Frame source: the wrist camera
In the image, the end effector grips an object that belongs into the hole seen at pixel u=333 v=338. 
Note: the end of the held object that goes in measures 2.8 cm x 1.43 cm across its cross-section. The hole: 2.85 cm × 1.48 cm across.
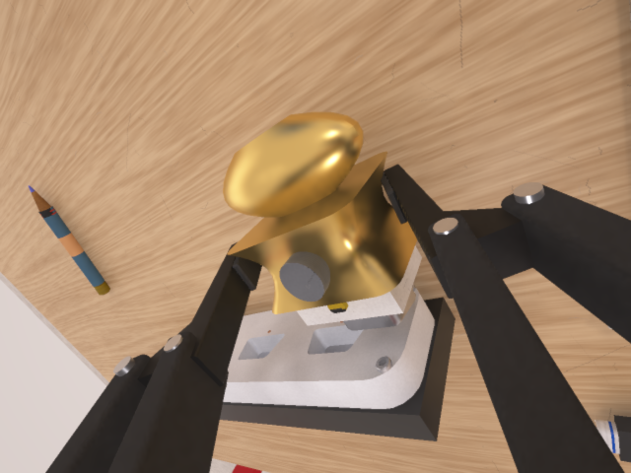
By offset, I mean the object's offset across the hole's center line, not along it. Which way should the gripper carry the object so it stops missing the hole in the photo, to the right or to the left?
It should carry it to the left.
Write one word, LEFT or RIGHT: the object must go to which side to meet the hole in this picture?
LEFT
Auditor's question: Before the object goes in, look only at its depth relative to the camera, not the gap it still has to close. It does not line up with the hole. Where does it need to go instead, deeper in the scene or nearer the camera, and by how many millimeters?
Deeper in the scene, 17.6 mm
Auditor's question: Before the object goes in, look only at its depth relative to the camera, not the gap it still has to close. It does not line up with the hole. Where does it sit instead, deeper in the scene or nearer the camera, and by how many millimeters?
Nearer the camera, 17.6 mm
